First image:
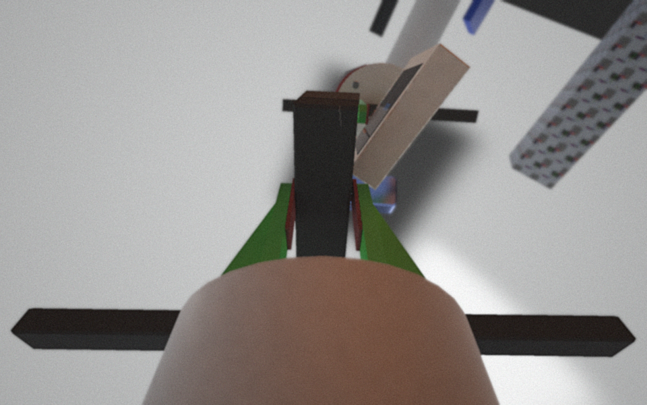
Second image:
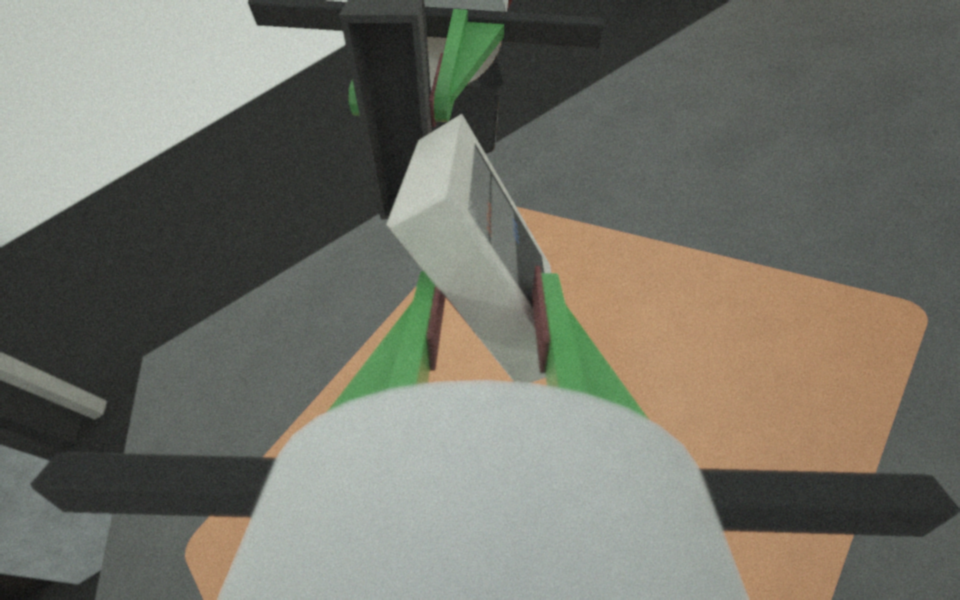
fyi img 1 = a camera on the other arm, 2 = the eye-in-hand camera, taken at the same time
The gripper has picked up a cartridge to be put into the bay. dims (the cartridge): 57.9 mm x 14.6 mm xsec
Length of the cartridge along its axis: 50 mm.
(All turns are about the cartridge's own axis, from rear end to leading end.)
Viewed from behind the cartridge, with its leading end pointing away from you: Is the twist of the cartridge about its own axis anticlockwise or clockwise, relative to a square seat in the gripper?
anticlockwise
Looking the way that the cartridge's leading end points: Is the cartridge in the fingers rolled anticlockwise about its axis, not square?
yes
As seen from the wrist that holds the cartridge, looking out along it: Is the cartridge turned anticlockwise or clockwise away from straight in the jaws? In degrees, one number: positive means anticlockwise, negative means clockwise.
30
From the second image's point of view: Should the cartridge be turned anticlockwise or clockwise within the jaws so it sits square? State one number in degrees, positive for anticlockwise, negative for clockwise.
-30
